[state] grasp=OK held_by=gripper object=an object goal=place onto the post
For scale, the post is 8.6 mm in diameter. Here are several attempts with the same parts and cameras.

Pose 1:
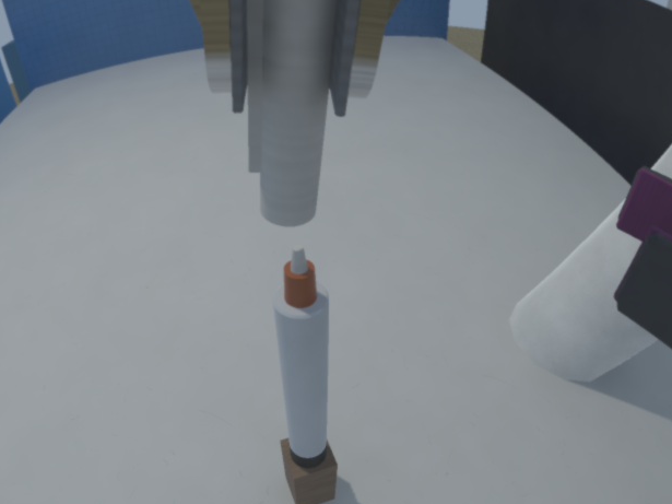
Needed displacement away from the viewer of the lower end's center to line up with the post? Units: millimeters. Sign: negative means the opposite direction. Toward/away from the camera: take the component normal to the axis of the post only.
1.5
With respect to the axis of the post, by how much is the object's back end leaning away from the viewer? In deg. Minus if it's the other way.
-6
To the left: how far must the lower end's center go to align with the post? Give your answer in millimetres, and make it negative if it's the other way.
-1.7
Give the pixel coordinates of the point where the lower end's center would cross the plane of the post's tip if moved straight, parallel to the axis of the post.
(291, 252)

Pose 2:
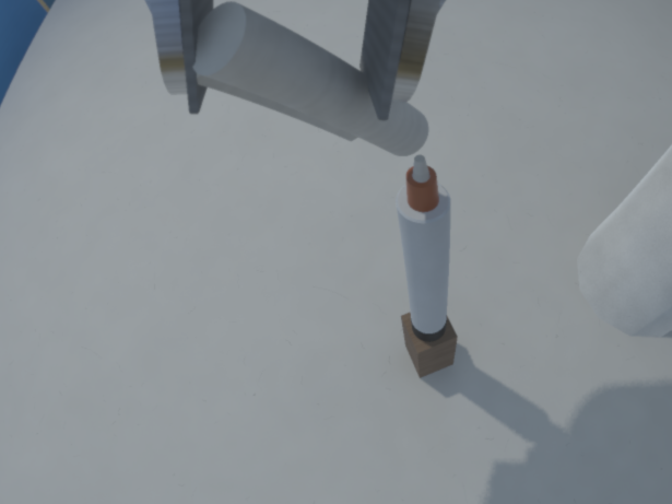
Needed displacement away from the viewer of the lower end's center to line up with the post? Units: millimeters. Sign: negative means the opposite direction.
-2.5
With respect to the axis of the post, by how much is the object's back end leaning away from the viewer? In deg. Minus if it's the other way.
-24
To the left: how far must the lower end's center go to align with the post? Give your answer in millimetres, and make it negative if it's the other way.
-2.6
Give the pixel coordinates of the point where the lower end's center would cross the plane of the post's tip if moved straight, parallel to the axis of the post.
(407, 151)

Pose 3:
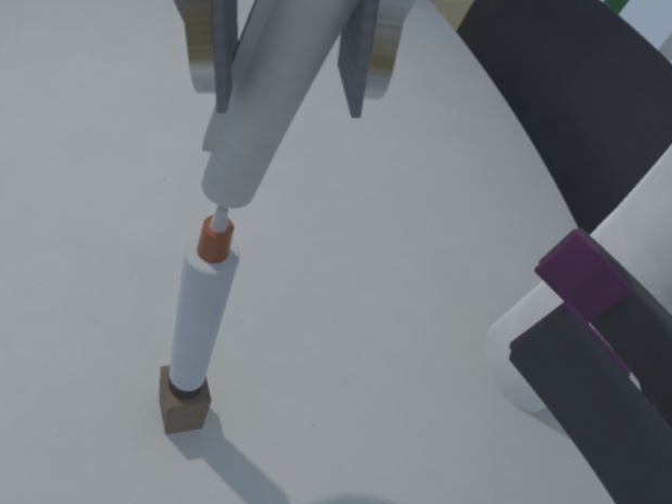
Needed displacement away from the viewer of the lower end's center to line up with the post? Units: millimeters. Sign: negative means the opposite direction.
0.2
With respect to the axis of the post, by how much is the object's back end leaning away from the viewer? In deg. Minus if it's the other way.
-3
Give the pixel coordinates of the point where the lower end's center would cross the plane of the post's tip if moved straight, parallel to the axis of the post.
(222, 208)

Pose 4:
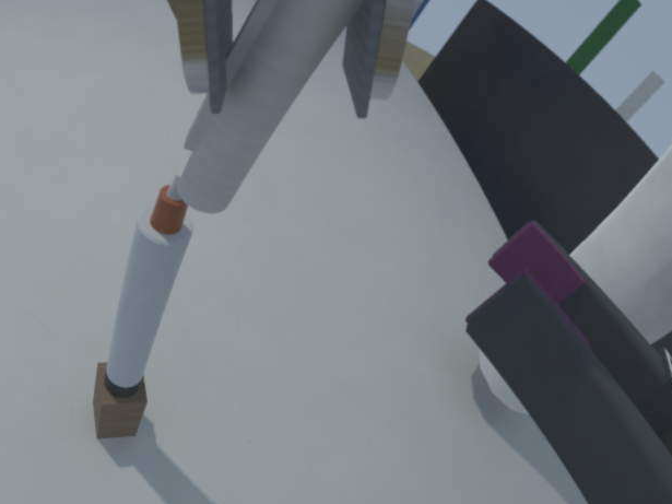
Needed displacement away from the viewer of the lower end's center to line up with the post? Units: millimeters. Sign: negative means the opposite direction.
8.2
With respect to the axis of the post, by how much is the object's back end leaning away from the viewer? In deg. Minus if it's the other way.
-2
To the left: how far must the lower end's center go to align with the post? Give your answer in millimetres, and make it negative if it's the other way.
6.0
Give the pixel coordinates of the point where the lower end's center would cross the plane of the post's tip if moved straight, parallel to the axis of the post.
(199, 202)
